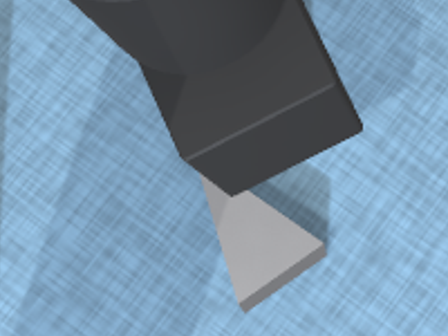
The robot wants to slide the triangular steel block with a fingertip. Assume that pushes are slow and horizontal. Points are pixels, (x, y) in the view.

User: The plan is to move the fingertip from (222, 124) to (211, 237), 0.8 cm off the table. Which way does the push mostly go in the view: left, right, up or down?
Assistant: down

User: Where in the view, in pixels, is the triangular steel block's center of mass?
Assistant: (254, 239)

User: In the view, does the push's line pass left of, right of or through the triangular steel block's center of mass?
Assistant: Left of it

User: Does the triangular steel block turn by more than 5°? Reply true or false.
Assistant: true
